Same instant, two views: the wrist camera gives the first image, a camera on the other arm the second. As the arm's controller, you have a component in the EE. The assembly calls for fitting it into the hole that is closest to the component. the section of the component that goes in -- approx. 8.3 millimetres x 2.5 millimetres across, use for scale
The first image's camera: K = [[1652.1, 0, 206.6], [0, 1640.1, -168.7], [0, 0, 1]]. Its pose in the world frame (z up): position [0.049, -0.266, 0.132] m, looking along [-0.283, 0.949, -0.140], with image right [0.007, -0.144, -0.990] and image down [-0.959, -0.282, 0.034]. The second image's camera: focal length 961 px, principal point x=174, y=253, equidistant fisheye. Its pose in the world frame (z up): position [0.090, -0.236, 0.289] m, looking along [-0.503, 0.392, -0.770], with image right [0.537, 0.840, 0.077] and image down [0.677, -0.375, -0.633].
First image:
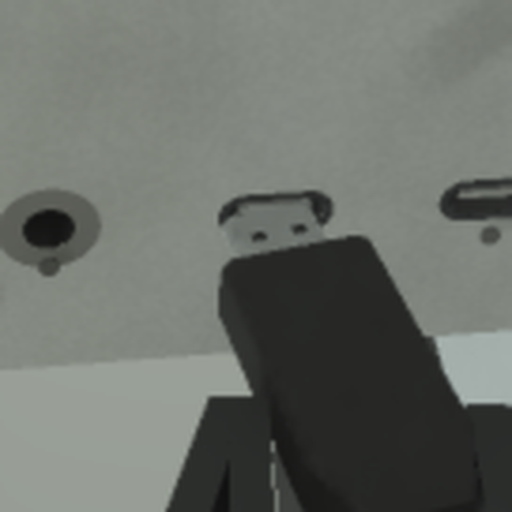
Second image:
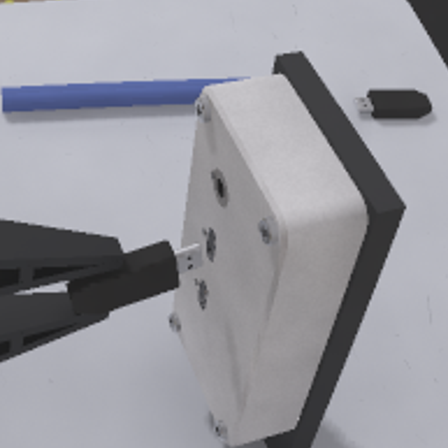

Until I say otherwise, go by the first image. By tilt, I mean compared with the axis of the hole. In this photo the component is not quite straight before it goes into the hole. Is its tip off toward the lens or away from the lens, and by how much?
Toward the lens, 2°

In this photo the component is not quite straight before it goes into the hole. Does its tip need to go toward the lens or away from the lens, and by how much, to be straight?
Away from the lens, 2°

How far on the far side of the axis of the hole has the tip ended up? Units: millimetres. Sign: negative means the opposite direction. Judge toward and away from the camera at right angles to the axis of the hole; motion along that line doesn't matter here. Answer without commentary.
-3.9

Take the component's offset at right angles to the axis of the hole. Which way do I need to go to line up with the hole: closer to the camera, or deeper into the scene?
Deeper into the scene.

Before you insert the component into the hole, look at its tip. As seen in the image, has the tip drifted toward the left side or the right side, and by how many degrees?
The left side, 9 degrees

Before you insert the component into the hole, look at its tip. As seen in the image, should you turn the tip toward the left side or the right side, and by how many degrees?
The right side, 9 degrees
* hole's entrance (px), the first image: x=276, y=213
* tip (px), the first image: x=265, y=218
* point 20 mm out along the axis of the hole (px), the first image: x=319, y=381
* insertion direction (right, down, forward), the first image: [-0.14, -0.49, 0.86]
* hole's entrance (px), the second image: x=211, y=245
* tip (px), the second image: x=200, y=254
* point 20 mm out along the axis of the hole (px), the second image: x=135, y=262
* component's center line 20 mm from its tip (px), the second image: x=123, y=280
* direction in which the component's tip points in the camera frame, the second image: [0.94, -0.32, 0.14]
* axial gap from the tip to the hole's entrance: 4.3 mm
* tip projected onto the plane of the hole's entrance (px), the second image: x=217, y=250
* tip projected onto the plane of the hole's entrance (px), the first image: x=257, y=185
